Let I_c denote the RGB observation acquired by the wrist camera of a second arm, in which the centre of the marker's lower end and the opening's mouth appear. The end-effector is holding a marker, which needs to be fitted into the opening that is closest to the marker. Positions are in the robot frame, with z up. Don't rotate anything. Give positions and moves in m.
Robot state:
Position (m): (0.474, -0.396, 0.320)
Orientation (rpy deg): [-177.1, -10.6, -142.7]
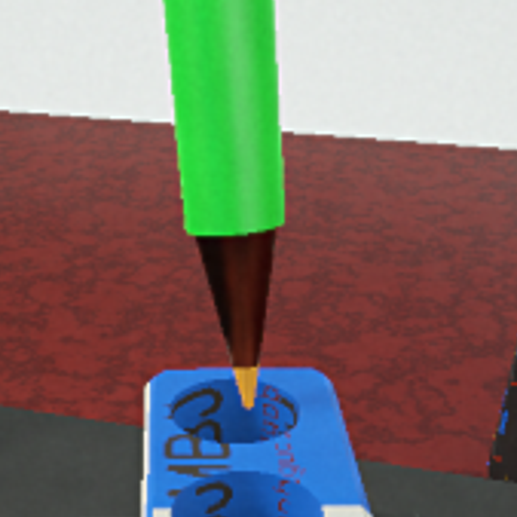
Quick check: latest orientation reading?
[-177.1, -10.6, -142.7]
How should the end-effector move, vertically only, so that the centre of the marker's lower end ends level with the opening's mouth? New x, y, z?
(0.474, -0.396, 0.320)
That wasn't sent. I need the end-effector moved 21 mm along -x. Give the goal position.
(0.453, -0.396, 0.320)
